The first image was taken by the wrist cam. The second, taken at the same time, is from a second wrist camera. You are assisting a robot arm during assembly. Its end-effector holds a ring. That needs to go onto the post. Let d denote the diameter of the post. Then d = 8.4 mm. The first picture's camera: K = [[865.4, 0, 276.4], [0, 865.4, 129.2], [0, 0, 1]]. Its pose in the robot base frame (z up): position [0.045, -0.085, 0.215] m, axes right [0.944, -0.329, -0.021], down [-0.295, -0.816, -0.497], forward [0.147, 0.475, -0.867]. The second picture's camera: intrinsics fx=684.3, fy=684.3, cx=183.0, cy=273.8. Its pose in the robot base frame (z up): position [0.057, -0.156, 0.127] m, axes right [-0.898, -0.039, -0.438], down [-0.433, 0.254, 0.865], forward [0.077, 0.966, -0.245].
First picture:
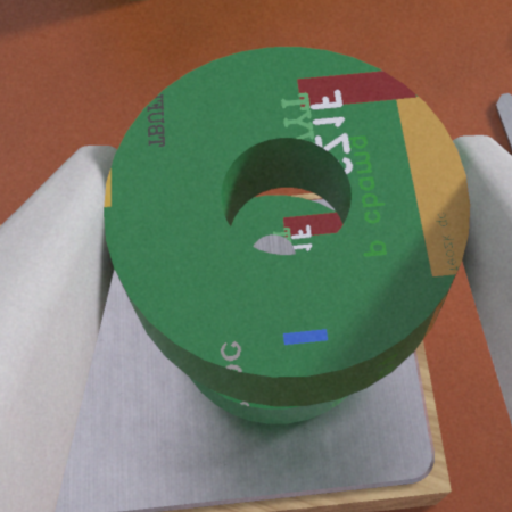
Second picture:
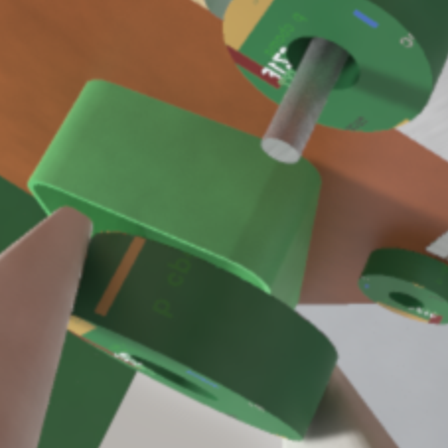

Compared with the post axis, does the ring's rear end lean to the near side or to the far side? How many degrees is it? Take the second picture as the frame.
0.9° to the far side
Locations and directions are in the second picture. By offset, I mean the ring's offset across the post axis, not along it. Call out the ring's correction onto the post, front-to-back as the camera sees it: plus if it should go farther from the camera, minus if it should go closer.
+12.9 mm
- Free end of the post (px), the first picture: (273, 255)
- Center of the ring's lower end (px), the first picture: (287, 239)
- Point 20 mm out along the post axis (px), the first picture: (270, 211)
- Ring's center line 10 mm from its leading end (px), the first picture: (286, 209)
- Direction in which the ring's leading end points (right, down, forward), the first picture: [0.02, 0.51, 0.86]
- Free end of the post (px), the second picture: (279, 150)
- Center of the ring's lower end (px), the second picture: (211, 301)
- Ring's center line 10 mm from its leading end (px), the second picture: (185, 353)
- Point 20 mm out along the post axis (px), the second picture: (239, 233)
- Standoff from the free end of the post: 37.9 mm
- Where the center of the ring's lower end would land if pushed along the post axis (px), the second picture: (298, 124)
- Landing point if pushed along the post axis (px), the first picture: (289, 320)
